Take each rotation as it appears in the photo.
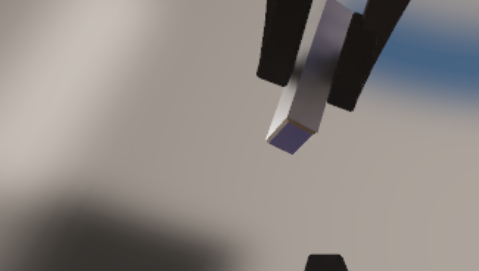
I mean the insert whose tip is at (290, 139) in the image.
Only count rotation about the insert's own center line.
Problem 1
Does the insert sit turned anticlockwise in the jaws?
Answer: No
